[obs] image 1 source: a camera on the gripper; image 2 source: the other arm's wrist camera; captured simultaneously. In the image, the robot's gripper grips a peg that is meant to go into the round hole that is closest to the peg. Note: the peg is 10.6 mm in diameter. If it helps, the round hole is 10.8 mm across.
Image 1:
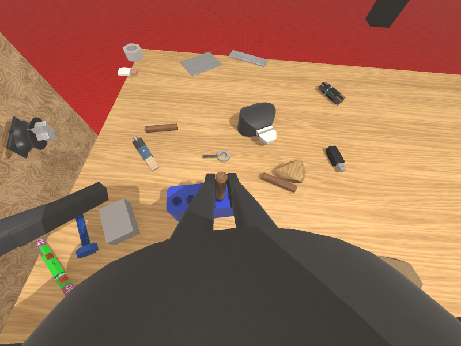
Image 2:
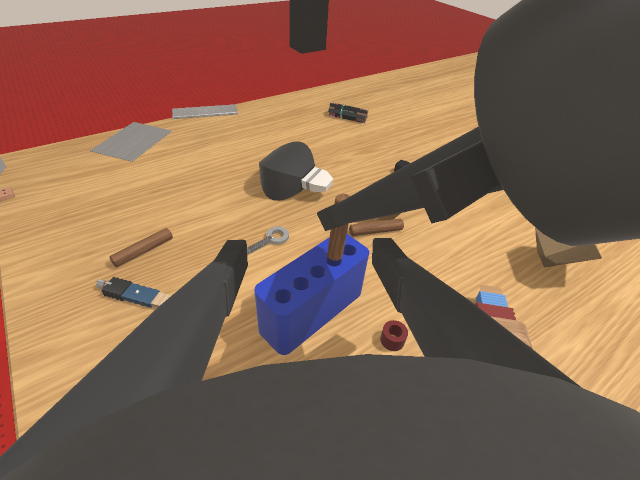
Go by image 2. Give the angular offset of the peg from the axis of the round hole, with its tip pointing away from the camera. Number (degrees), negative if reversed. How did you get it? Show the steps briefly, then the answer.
Tip at [334, 255]
30 mm back along its center line: [340, 222]
If it were straight, that would be at [338, 222]
The difference has a component of 0.5 px towards the camera
At about 1.06 px/mm, that's 0.5 / 1.06 = 0.5 mm
Its tail end leans asin(0.5 / 30) = 1° that way, so its tip points away from the camera
Final answer: 1
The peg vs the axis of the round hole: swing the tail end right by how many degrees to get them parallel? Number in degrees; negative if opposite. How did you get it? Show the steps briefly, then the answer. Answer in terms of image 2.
Tip at [334, 255]
30 mm back along its center line: [340, 222]
If it were straight, that would be at [338, 222]
The difference has a component of 1.7 px right
At about 1.62 px/mm, that's 1.7 / 1.62 = 1.0 mm
Its tail end leans asin(1.0 / 30) = 2° that way, so its tip points left
Final answer: -2
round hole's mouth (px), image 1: [218, 197]
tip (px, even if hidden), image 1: [220, 194]
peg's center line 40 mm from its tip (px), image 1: [221, 181]
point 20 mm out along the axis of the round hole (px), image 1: [218, 190]
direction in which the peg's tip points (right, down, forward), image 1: [-0.06, 0.42, 0.91]
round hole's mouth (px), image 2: [333, 260]
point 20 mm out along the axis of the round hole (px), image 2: [336, 239]
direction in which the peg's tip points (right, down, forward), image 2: [-0.09, 0.71, 0.70]
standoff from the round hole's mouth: 2.4 mm
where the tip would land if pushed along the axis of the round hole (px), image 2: [334, 258]
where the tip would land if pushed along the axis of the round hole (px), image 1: [220, 195]
